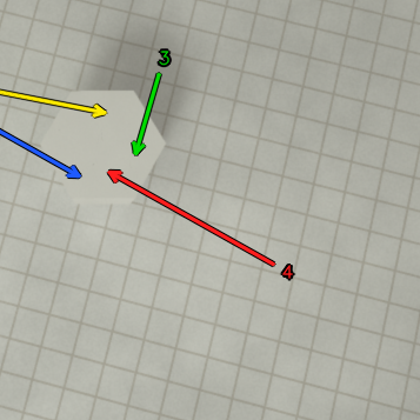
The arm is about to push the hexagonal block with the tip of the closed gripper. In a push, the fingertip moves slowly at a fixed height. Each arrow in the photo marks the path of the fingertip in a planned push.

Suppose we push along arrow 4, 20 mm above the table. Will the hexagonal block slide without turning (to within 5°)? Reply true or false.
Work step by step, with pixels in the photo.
The push goes from (273, 264) to (109, 172).
In the photo, it goes mostly left.
The center of mass is at (102, 151).
The push's line passes below the center of mass.
Pushing left, below the center of mass, turns it clockwise.
Answer: false
